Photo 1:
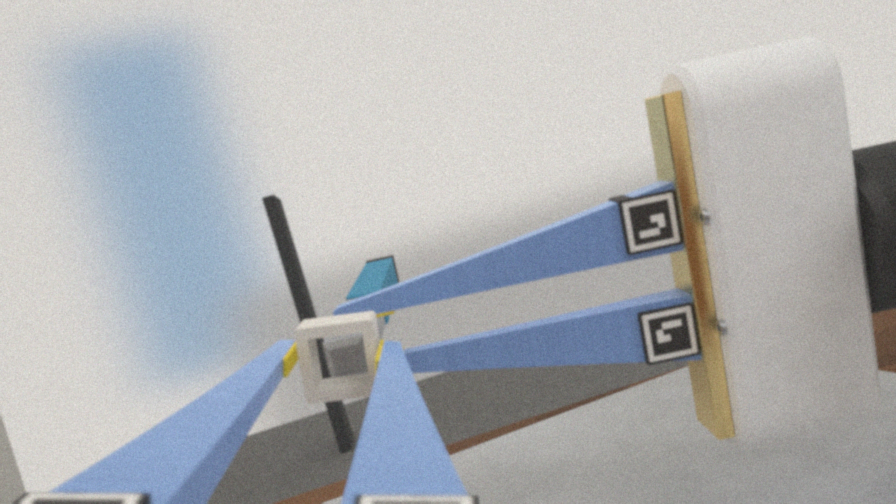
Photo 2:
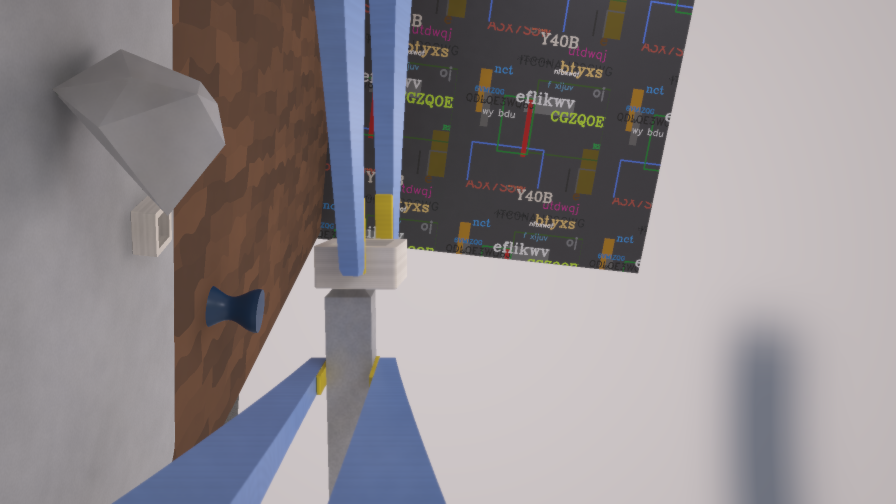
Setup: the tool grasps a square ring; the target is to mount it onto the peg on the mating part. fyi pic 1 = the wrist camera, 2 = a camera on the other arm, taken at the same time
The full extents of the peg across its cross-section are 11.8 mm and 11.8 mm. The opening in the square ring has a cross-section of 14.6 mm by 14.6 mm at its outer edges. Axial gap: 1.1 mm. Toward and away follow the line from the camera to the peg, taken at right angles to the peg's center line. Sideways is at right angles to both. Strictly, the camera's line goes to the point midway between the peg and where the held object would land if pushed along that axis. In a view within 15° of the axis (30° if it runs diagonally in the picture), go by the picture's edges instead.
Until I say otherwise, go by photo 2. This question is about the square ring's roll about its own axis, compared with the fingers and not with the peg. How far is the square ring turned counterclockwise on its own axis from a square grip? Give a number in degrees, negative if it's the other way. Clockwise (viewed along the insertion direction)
8
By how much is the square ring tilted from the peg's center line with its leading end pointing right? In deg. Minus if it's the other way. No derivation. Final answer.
0
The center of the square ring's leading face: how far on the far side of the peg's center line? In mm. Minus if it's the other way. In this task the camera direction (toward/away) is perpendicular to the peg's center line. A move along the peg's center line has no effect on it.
-0.5
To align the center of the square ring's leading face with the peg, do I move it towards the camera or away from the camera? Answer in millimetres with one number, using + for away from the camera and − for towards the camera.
0.5
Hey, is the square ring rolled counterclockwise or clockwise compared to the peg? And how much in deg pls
5° clockwise
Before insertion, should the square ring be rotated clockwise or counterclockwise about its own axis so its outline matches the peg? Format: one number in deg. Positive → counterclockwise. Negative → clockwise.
5
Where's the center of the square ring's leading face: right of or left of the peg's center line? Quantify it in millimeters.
3.3 mm right
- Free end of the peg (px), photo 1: [346, 360]
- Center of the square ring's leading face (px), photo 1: [343, 351]
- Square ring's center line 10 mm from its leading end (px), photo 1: [339, 361]
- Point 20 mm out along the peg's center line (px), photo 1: [337, 384]
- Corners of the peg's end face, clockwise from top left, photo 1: [329, 350], [357, 344], [364, 371], [336, 377]
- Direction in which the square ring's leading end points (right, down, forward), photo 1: [-0.02, -0.15, 0.99]
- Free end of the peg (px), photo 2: [350, 286]
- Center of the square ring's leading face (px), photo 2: [363, 282]
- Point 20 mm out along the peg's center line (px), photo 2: [349, 210]
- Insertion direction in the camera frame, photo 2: [0.00, 0.99, 0.13]
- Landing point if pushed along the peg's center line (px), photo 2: [363, 286]
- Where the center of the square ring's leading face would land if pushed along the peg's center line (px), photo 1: [344, 349]
